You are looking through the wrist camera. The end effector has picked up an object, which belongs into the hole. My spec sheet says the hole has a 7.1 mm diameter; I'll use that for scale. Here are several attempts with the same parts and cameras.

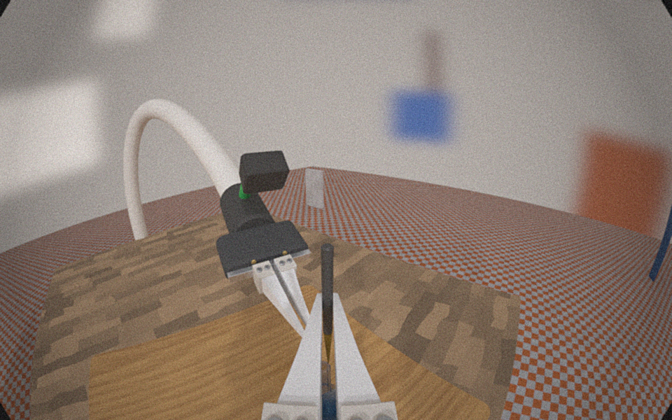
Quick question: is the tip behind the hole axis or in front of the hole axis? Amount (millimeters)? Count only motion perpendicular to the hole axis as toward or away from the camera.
in front, 2.3 mm
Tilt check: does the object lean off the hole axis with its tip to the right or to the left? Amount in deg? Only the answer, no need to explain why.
left, 1 deg
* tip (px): [328, 362]
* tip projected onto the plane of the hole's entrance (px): [328, 368]
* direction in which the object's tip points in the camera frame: [-0.01, 0.92, 0.39]
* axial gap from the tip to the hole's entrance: 8.0 mm

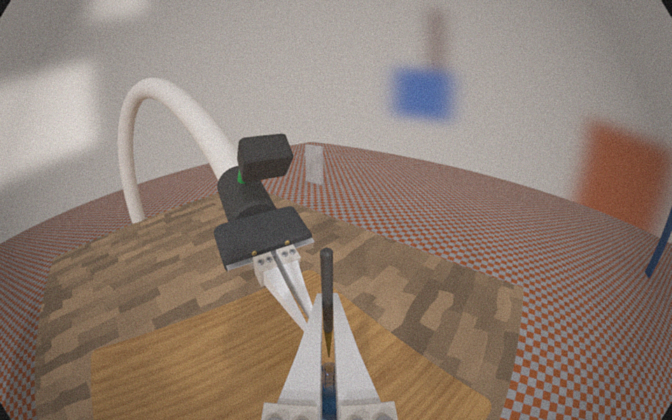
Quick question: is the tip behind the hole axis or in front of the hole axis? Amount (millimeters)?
behind, 8.2 mm
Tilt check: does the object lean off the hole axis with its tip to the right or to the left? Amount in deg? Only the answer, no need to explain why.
0 deg
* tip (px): [328, 357]
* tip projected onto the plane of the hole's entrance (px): [328, 358]
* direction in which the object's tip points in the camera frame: [-0.01, 0.89, 0.47]
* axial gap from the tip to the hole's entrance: 2.6 mm

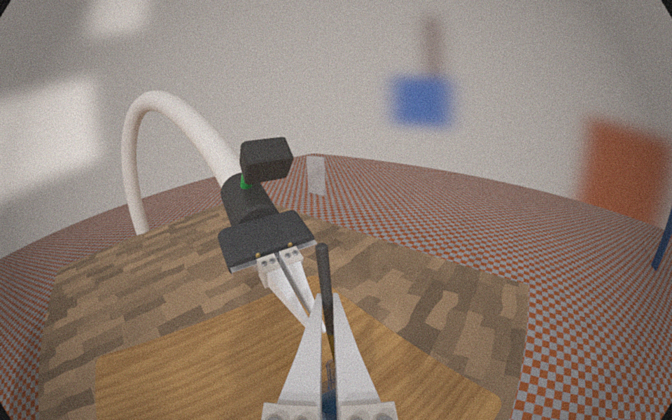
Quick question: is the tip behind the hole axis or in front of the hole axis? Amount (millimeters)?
behind, 0.5 mm
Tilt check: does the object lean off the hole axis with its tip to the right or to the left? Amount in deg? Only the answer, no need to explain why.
right, 2 deg
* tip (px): [334, 363]
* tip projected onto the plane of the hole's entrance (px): [334, 364]
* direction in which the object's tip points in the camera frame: [0.06, 0.92, 0.38]
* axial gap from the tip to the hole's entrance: 0.7 mm

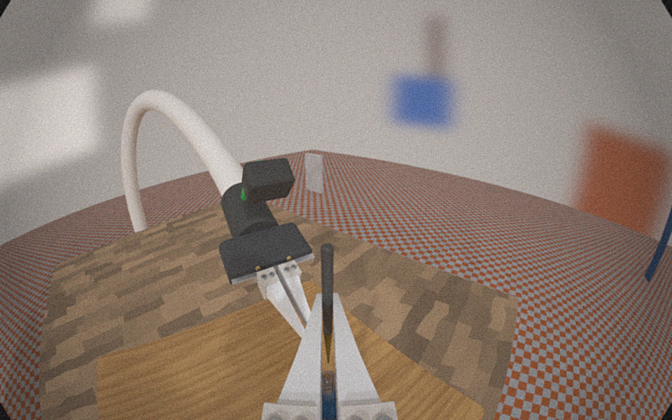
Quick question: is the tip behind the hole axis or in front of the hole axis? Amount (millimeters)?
0.0 mm
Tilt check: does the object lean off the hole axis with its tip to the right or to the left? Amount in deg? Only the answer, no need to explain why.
0 deg
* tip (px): [328, 362]
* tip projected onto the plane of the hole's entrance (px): [328, 375]
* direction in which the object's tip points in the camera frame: [-0.01, 0.92, 0.39]
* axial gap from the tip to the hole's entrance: 20.8 mm

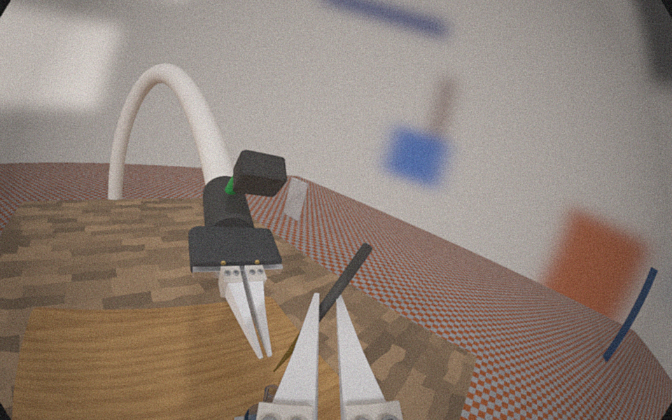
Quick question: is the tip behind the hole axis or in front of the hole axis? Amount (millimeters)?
in front, 0.2 mm
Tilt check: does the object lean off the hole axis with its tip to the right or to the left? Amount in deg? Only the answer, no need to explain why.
left, 18 deg
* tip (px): [273, 371]
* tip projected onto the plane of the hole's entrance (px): [269, 390]
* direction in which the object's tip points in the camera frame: [-0.56, 0.83, 0.03]
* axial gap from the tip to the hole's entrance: 24.6 mm

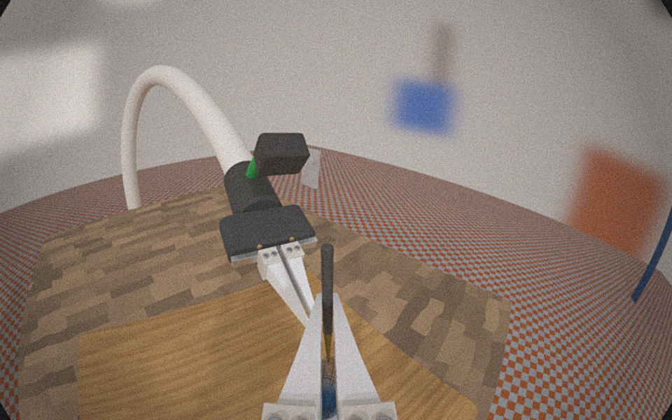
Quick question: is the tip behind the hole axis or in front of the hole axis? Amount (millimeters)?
in front, 3.8 mm
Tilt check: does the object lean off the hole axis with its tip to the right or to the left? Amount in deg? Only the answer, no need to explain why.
right, 5 deg
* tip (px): [328, 362]
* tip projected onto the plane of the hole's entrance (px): [327, 365]
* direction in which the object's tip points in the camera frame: [-0.01, 0.92, 0.39]
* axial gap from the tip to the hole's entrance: 4.3 mm

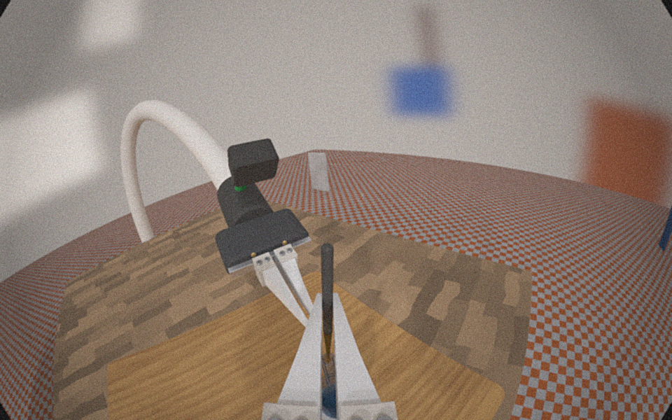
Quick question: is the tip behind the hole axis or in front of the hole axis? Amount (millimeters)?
in front, 3.9 mm
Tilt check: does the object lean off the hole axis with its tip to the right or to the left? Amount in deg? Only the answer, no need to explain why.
left, 6 deg
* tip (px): [328, 362]
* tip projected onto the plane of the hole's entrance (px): [328, 363]
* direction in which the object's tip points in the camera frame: [-0.01, 0.92, 0.39]
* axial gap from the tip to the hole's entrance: 0.6 mm

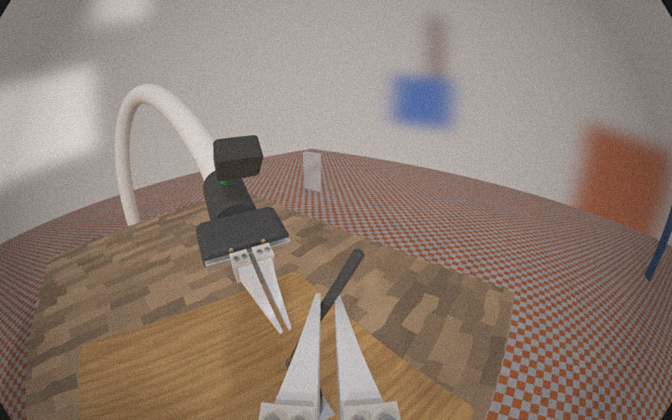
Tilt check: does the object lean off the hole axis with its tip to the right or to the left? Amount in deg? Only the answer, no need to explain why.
left, 24 deg
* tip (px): [289, 357]
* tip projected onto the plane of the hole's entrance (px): [291, 362]
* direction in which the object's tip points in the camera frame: [-0.43, 0.84, 0.34]
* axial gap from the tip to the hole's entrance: 6.7 mm
